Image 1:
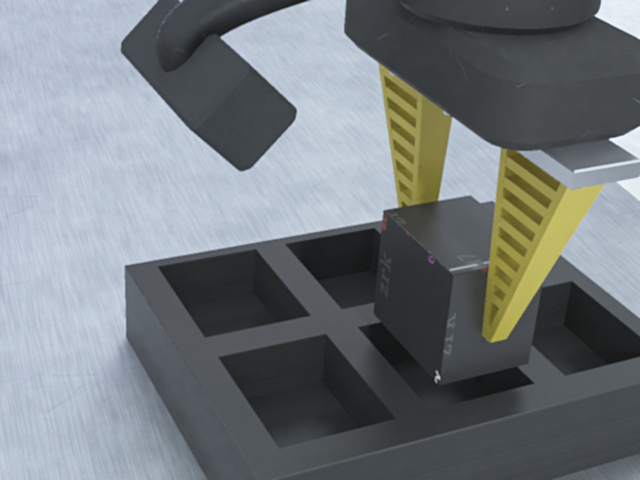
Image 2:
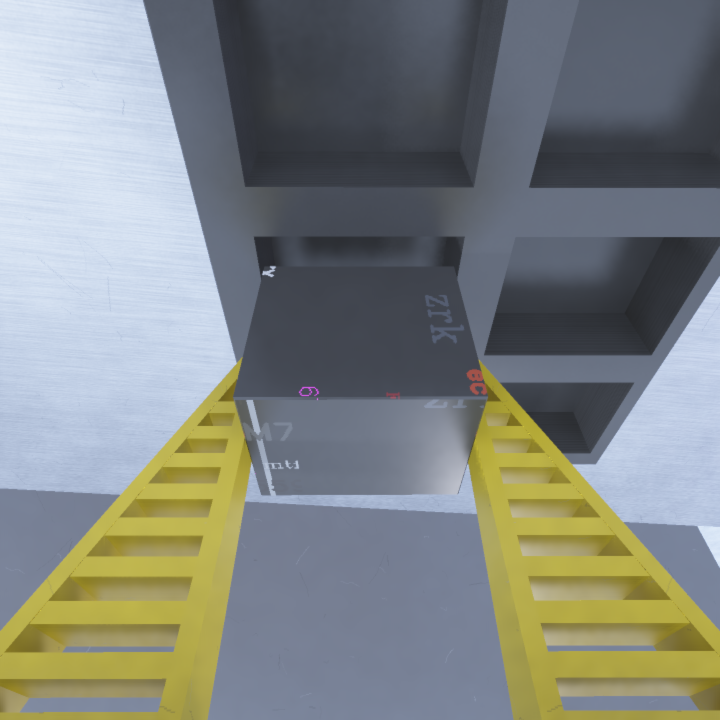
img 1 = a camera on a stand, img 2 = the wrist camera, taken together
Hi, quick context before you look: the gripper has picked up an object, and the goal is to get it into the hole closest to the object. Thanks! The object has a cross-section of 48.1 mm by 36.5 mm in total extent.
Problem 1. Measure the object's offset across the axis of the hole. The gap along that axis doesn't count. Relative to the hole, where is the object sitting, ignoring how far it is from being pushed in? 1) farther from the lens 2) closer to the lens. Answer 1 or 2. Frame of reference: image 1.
1
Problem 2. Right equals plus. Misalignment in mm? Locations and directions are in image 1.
1.1 mm
